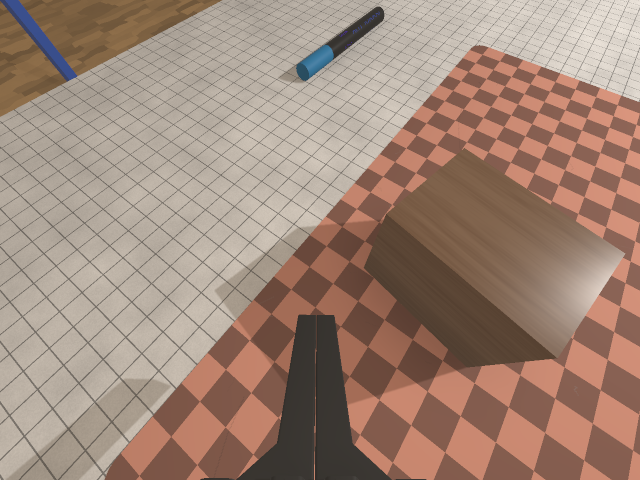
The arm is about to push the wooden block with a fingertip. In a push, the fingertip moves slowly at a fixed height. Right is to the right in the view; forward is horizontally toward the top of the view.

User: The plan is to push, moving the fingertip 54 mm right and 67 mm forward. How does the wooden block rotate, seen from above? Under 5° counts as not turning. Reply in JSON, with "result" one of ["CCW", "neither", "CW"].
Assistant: {"result": "CW"}
